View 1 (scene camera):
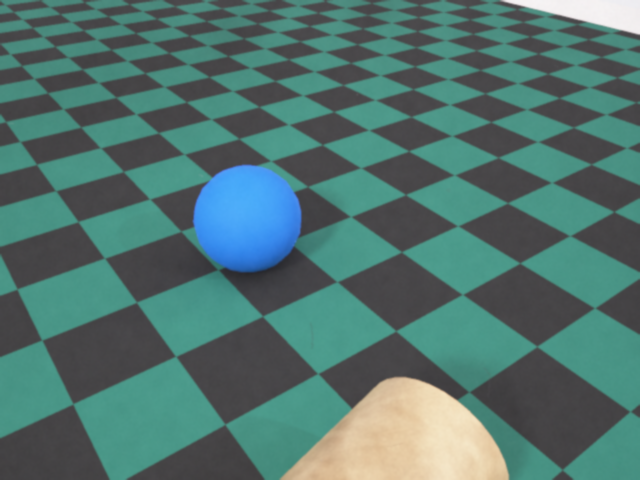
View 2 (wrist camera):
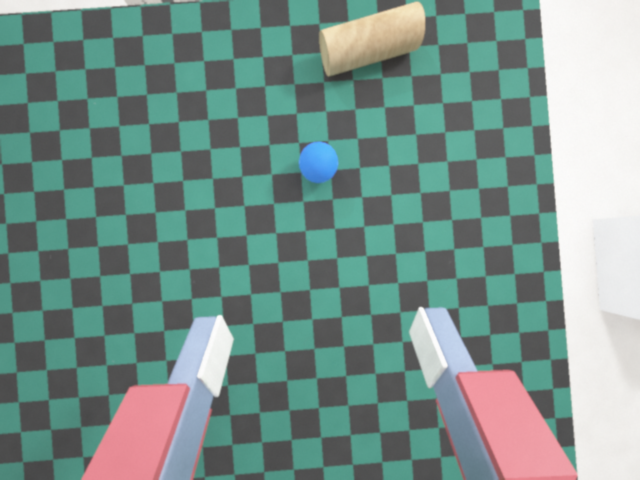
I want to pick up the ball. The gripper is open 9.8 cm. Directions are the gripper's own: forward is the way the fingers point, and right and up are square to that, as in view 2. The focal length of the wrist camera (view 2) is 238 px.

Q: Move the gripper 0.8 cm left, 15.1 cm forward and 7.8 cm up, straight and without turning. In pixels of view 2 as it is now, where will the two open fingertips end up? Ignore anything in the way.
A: (241, 103) and (363, 99)

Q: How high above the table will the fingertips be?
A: 5.3 cm

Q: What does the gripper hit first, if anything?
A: Nothing
